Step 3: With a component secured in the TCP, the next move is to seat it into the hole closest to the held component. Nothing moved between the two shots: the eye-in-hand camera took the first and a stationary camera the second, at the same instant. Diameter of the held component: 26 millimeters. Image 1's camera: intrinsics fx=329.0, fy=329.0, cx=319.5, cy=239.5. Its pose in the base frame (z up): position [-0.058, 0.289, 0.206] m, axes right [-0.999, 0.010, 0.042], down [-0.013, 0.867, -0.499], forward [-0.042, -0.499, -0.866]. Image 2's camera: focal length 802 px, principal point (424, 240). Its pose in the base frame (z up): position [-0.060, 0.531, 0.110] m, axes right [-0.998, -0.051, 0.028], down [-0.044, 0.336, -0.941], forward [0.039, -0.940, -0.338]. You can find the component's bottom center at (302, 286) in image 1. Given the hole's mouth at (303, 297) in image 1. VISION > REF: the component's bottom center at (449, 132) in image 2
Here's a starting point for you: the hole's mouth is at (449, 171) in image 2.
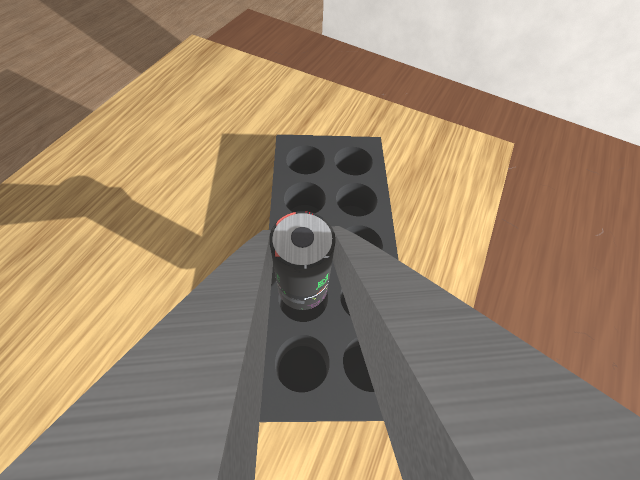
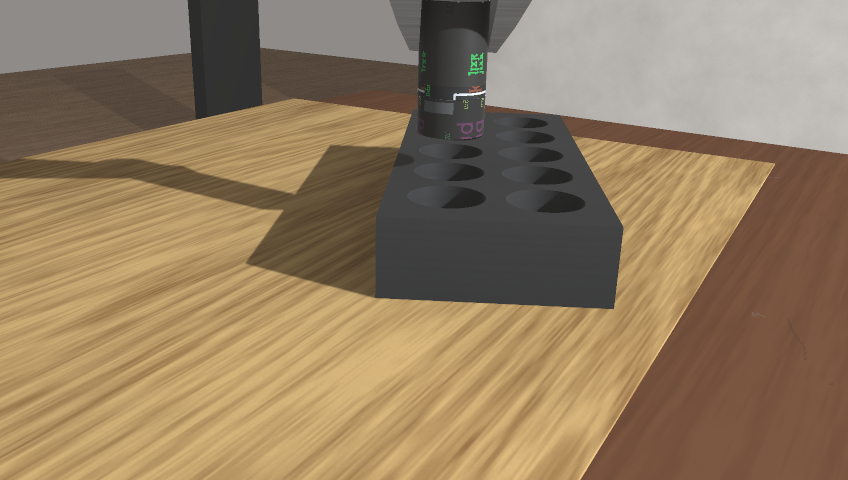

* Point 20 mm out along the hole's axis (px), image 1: (303, 283)
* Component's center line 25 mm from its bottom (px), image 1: (302, 265)
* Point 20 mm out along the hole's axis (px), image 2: (451, 121)
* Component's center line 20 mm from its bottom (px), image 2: (451, 81)
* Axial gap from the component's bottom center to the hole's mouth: 15.2 mm
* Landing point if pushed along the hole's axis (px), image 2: (448, 170)
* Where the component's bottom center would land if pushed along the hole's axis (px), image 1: (302, 296)
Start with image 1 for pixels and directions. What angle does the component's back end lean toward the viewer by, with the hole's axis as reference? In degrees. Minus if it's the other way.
0.0
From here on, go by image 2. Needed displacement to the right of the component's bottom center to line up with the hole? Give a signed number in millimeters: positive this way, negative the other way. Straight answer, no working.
0.3
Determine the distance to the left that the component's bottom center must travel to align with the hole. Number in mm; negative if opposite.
-0.3
